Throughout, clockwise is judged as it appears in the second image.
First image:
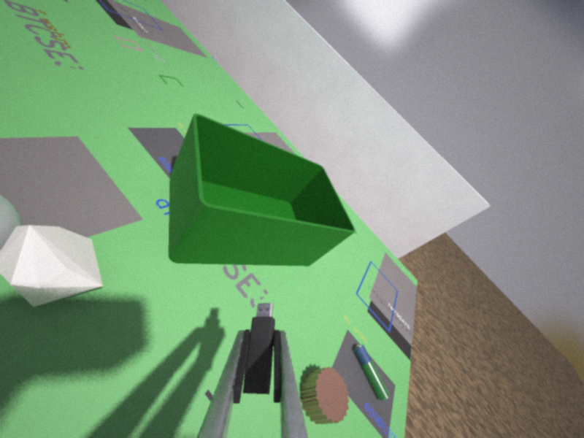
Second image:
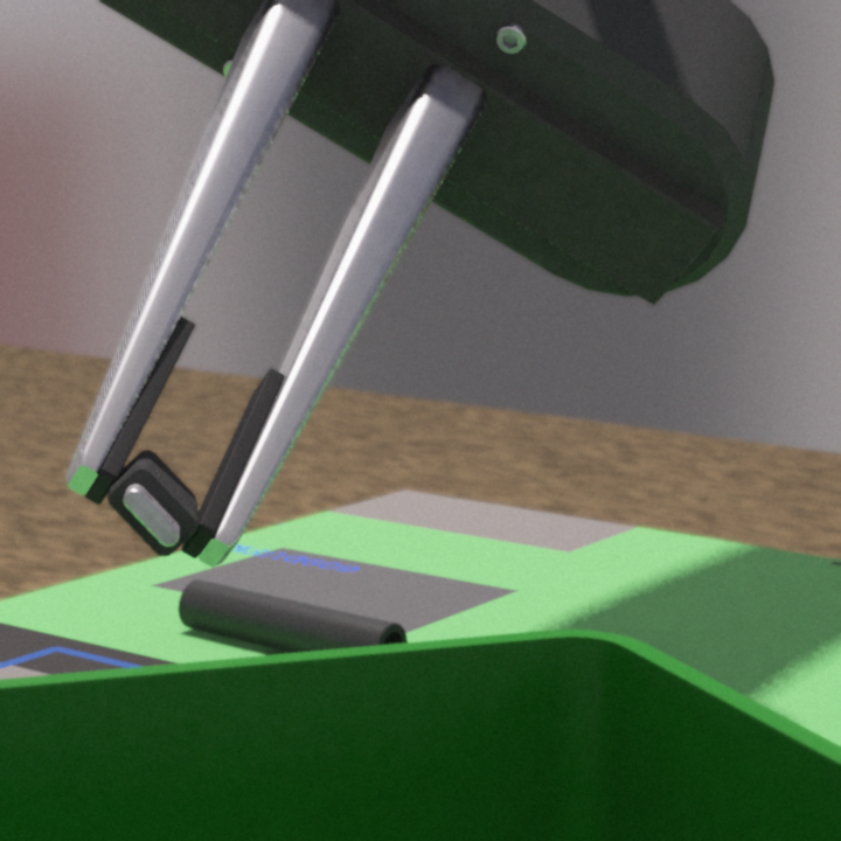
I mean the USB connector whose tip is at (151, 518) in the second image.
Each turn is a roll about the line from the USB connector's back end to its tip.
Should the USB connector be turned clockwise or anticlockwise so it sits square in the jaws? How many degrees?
17 deg anticlockwise

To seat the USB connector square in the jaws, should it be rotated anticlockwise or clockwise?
anticlockwise
